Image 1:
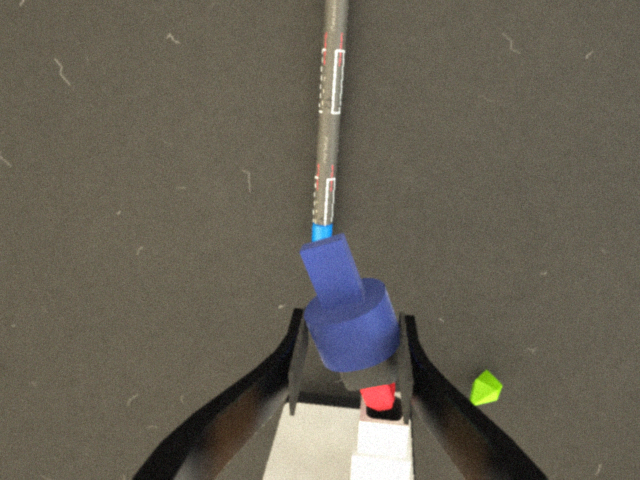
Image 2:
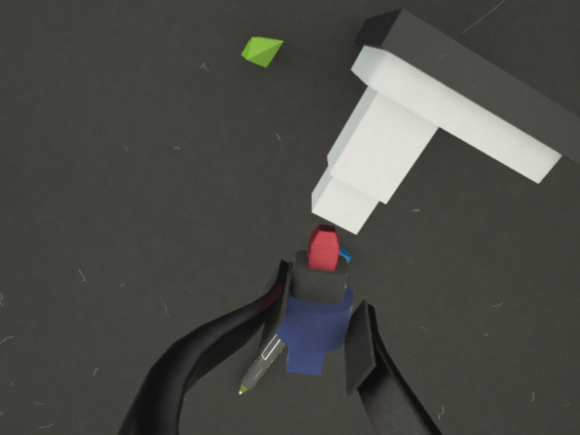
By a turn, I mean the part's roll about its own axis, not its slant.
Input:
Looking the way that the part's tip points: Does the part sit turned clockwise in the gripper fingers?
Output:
Yes
